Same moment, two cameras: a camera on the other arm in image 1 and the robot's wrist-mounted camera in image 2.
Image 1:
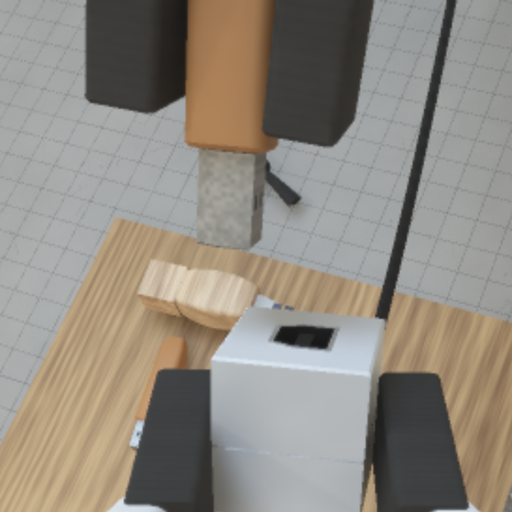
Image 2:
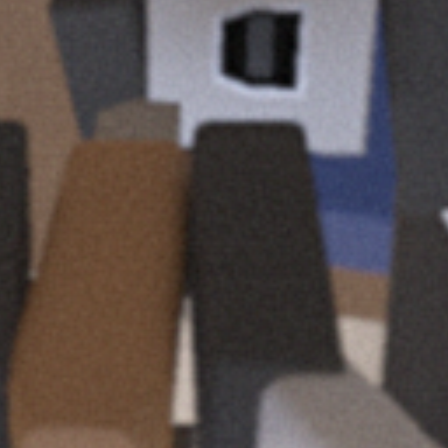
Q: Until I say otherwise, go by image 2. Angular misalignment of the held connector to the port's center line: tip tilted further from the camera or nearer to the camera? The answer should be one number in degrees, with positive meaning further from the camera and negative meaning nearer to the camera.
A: 5
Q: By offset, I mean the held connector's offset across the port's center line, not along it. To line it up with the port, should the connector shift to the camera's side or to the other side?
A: the camera's side
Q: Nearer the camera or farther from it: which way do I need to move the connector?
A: Nearer the camera.
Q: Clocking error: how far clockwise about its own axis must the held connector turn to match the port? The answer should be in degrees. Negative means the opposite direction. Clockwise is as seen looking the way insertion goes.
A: 1
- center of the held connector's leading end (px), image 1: (228, 242)
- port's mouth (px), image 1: (303, 336)
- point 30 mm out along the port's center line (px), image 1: (313, 108)
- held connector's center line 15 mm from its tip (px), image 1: (233, 122)
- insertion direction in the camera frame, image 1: [-0.04, 0.88, 0.47]
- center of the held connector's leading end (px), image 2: (140, 140)
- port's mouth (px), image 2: (259, 49)
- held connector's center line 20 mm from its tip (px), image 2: (122, 242)
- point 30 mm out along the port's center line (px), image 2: (245, 213)
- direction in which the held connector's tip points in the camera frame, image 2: [0.09, -0.49, 0.87]
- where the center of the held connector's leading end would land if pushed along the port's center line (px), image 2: (153, 74)
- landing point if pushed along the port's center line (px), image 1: (228, 337)
